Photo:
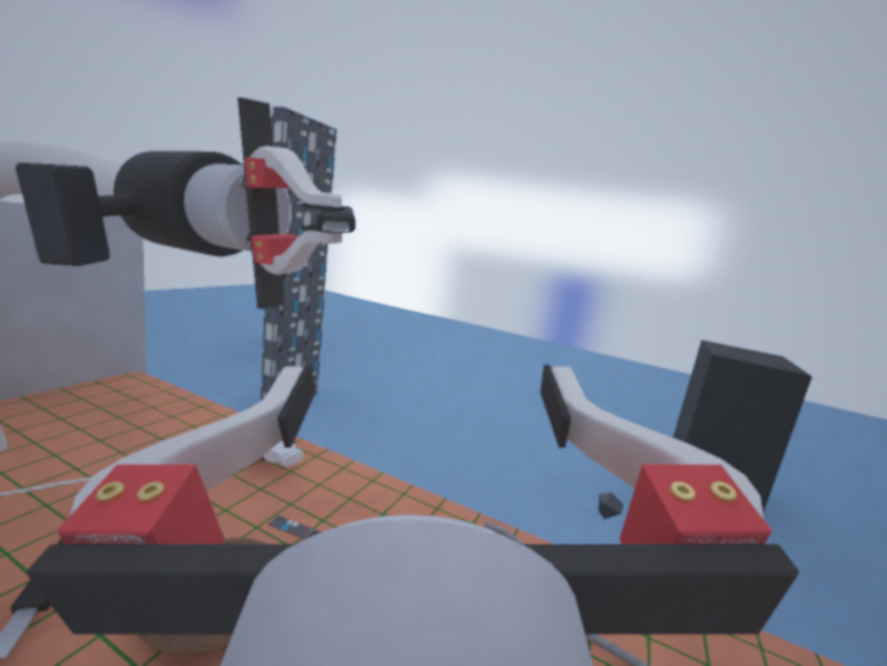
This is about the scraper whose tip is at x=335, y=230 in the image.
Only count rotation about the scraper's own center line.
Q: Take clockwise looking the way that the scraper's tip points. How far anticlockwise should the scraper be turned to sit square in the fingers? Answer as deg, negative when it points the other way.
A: -0.1

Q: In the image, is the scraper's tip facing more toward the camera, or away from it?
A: toward

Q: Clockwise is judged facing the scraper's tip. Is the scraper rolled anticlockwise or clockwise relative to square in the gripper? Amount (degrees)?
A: clockwise, 0.1°
